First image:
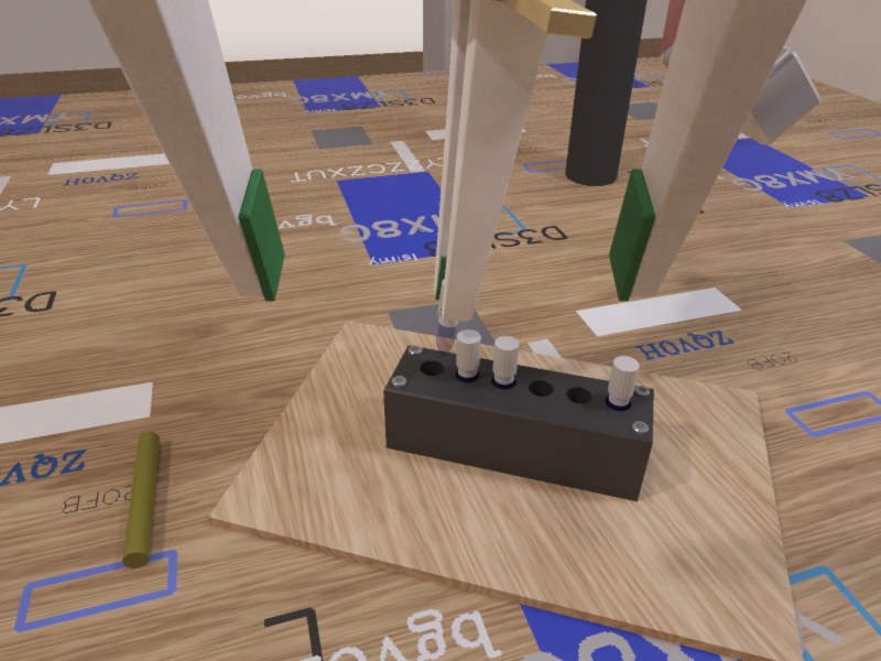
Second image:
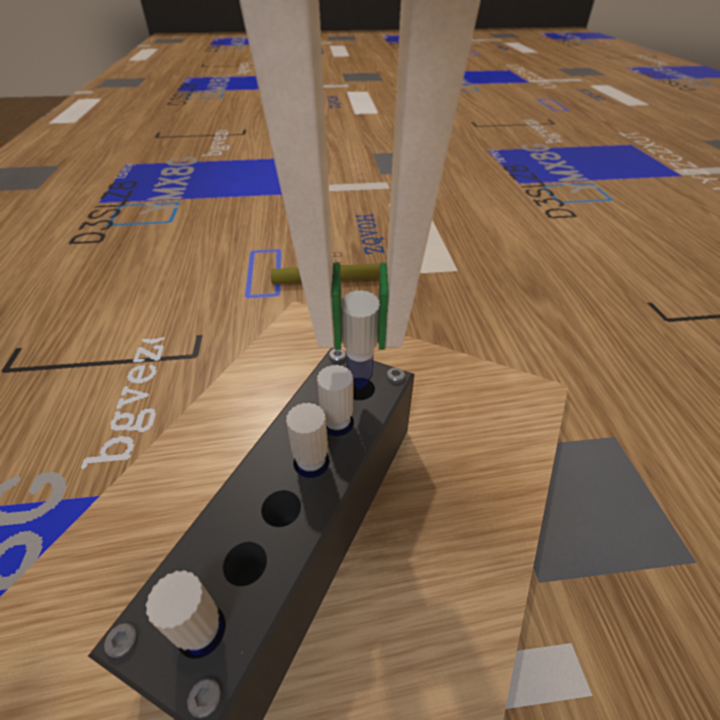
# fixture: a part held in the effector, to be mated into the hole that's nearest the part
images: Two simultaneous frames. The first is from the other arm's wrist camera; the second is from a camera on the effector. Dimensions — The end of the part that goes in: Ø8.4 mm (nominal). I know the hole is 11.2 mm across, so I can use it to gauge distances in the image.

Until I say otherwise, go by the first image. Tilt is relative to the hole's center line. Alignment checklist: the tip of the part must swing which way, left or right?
right
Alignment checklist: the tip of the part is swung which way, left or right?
left
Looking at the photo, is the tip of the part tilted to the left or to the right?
To the left.
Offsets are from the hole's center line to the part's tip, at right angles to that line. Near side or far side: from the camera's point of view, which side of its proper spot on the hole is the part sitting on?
Far side
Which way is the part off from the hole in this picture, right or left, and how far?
Right, 5 mm
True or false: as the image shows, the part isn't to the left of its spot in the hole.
True
